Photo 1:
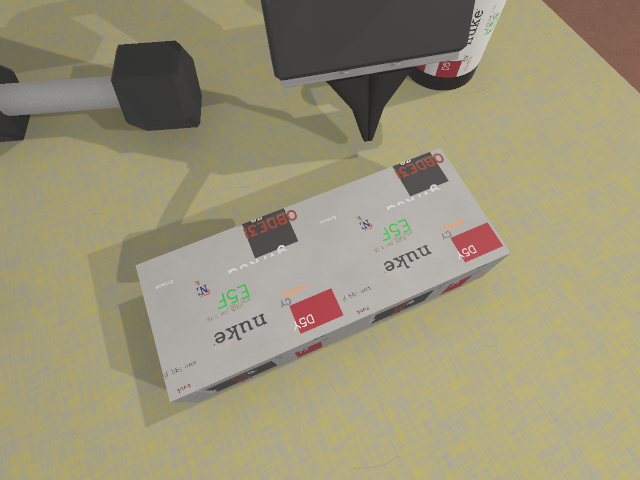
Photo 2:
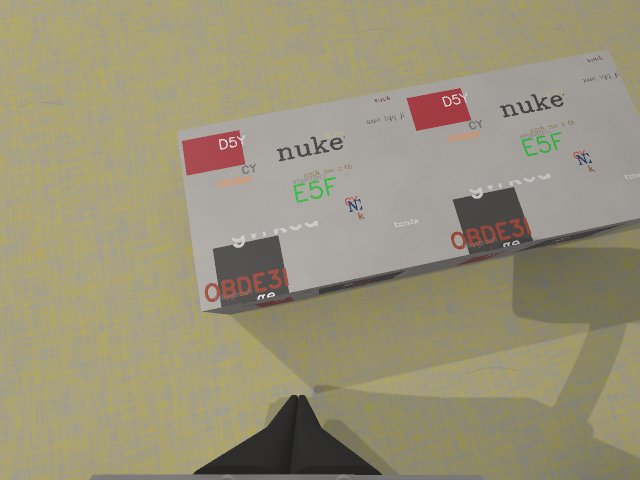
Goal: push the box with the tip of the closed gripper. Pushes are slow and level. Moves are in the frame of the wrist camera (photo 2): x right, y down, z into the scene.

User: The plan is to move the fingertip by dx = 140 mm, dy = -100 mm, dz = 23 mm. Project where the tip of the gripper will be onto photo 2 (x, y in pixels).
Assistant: (564, 194)

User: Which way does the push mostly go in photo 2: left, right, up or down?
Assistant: right

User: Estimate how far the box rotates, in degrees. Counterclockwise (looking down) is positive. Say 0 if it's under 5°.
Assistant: 11

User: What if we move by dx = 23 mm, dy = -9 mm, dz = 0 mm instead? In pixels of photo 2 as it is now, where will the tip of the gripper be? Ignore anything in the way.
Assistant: (347, 382)

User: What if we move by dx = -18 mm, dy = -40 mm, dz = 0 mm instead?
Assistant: (260, 317)
